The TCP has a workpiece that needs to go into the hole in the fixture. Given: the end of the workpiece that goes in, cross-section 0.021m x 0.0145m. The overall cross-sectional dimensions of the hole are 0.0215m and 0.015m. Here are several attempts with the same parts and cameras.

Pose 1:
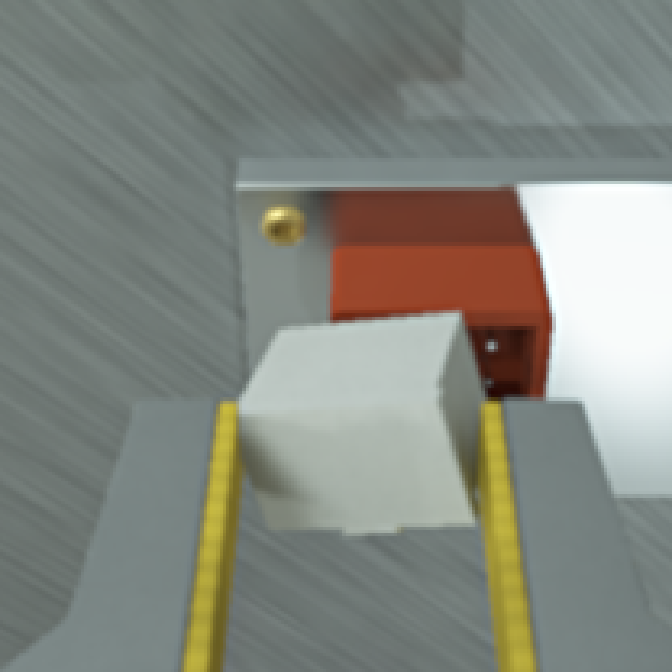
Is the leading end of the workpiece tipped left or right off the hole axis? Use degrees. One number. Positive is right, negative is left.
15

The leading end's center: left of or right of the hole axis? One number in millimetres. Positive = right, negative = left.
-6

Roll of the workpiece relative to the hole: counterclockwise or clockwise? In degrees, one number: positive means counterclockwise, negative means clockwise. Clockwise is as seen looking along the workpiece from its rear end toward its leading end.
18
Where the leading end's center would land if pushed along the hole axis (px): (385, 339)

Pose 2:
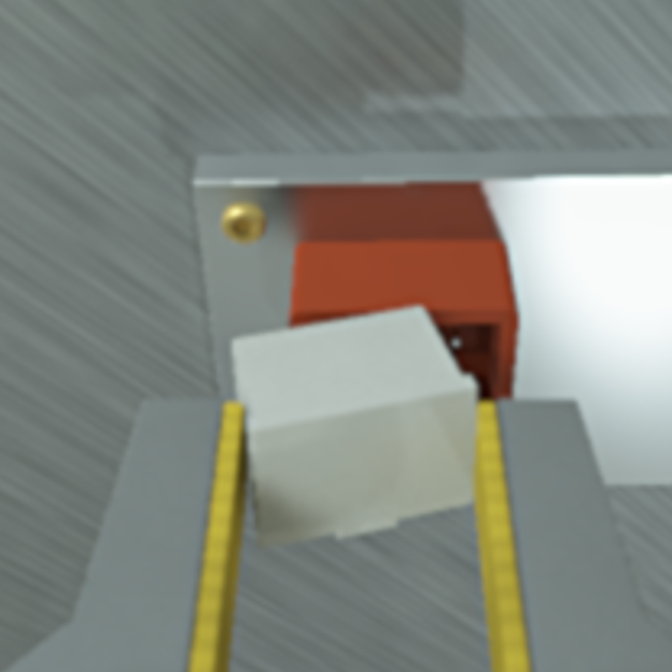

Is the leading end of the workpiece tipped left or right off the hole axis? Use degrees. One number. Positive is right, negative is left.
-15

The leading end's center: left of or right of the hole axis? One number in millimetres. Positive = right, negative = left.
-8

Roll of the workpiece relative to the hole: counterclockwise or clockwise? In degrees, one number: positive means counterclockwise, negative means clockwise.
-1
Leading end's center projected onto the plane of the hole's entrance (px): (331, 349)

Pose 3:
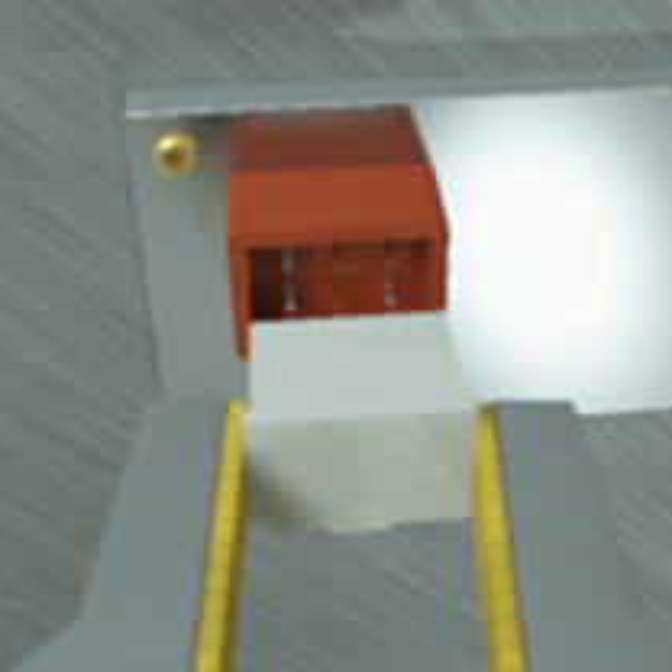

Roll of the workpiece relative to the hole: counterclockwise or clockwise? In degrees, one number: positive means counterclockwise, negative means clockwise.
0
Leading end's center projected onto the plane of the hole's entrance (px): (341, 305)

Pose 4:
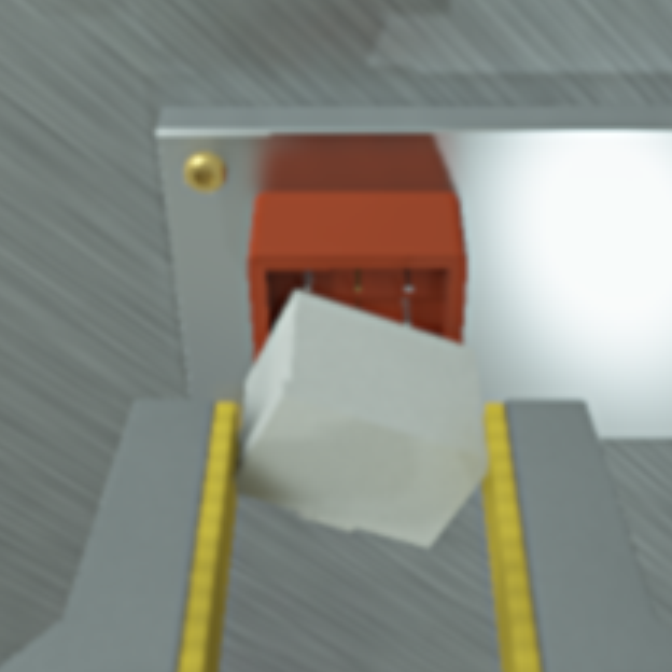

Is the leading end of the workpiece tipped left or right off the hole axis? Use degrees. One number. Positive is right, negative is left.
0

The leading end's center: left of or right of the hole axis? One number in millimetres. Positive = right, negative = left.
0

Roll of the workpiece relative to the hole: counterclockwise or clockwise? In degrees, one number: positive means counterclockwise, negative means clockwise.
-24
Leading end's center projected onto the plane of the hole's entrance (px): (359, 295)

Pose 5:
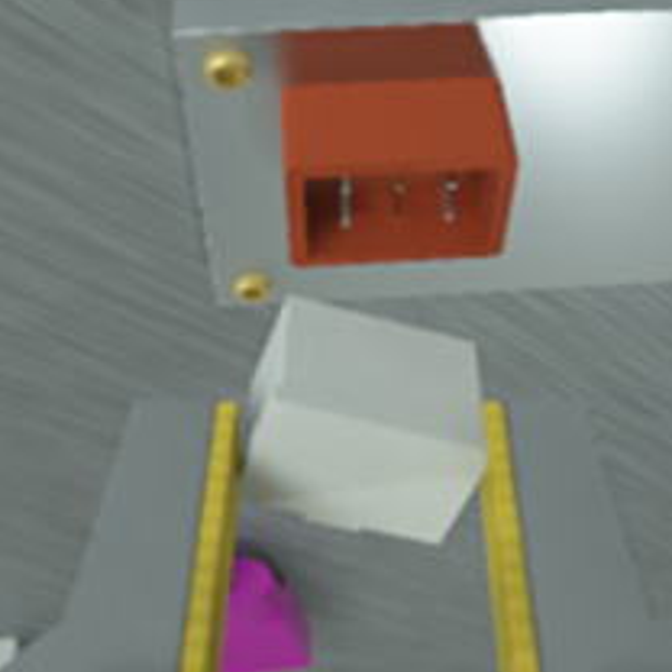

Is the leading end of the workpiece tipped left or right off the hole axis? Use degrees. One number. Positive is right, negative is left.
3

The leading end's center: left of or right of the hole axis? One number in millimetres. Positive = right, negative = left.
-6

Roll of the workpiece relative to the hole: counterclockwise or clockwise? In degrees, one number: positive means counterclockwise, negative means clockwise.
-19
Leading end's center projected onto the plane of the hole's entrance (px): (351, 253)

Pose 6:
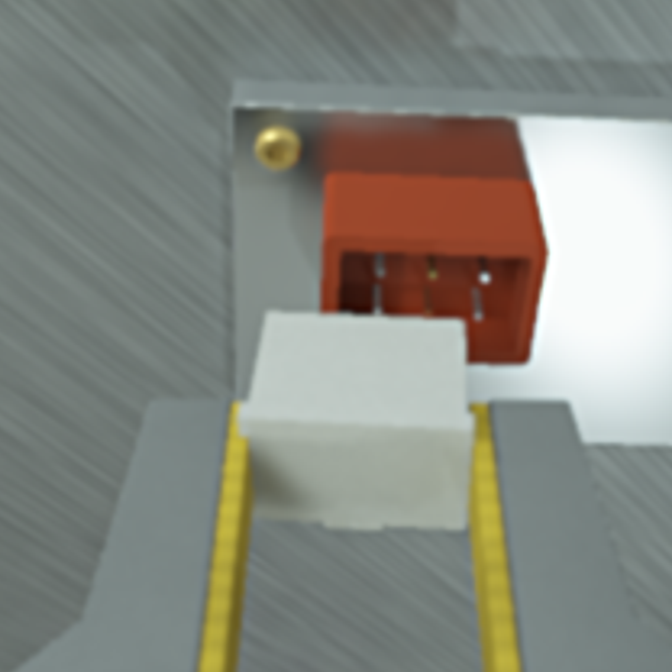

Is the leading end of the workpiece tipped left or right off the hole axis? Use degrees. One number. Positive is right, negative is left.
4

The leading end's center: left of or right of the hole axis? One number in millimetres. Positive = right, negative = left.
-8

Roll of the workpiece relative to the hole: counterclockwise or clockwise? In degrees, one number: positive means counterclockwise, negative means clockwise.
3
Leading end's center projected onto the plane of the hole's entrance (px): (364, 312)

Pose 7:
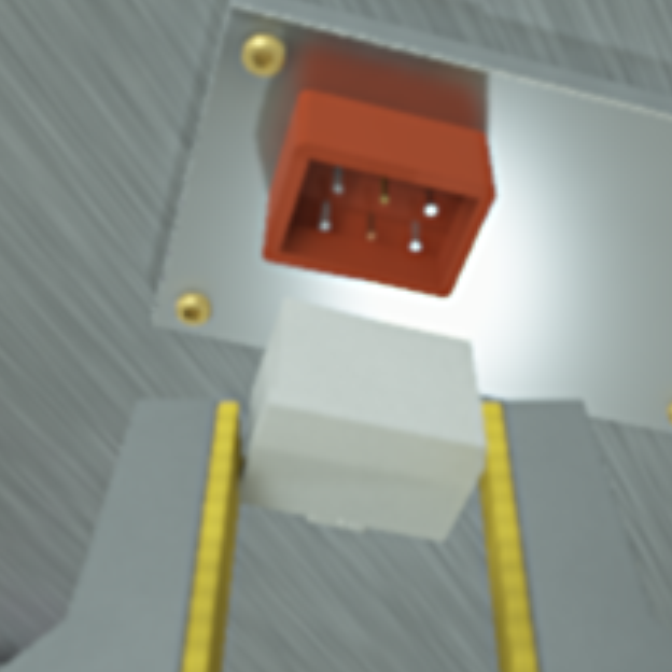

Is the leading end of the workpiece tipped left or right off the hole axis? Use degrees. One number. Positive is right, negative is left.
0

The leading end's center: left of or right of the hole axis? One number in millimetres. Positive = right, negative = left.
-2

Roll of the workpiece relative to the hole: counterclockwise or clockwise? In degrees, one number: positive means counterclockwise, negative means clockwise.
0
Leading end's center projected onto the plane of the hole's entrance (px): (360, 243)

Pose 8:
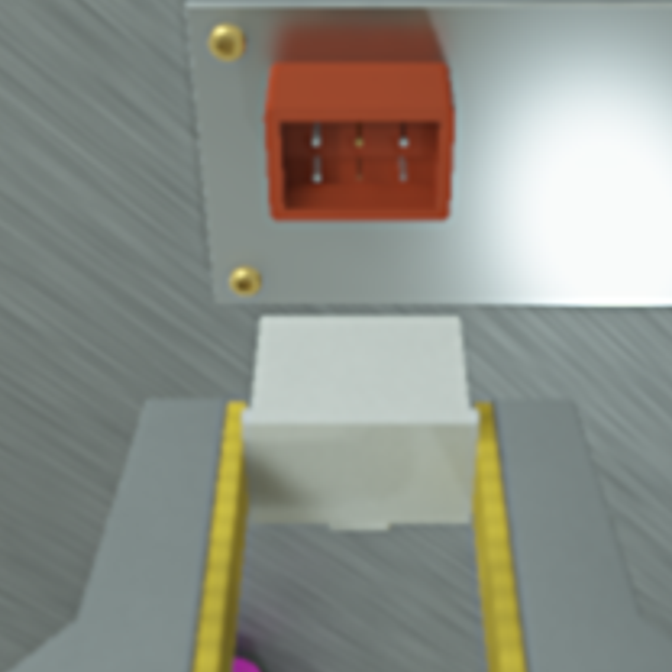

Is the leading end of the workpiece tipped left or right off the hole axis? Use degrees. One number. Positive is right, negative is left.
0

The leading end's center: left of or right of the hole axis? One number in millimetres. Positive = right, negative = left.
0

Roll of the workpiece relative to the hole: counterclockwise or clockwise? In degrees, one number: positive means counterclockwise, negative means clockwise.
0
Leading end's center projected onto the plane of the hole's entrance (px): (360, 166)
